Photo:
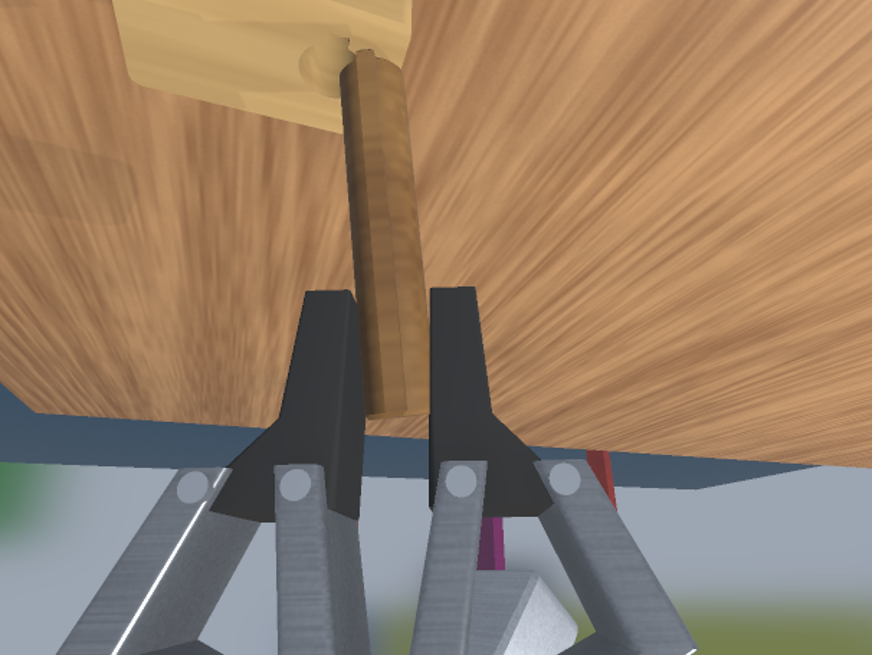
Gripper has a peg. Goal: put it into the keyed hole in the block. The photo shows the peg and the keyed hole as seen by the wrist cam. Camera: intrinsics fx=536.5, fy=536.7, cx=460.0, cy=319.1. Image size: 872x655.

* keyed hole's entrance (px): (332, 72)
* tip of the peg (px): (371, 75)
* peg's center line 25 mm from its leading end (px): (381, 185)
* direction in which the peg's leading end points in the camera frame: [-0.11, -0.98, 0.19]
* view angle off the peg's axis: 54 deg
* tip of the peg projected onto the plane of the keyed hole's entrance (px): (372, 67)
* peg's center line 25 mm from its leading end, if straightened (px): (365, 168)
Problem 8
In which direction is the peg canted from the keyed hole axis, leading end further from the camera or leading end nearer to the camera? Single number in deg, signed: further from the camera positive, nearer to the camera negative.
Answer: -13
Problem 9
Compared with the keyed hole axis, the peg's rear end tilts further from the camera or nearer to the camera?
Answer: further
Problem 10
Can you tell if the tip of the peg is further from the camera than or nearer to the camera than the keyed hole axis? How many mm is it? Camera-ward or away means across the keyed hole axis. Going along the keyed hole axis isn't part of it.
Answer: 3 mm nearer
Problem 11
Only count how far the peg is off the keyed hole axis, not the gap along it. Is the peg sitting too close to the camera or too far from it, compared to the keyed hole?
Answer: Too close
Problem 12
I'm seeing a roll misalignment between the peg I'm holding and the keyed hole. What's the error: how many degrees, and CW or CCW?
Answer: 21° CCW
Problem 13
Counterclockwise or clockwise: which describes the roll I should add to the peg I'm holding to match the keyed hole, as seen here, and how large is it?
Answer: Clockwise, 21°.
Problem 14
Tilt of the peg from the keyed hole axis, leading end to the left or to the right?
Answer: left
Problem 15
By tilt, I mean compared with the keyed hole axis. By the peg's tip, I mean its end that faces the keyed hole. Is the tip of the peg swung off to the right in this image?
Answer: No.
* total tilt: 15 deg
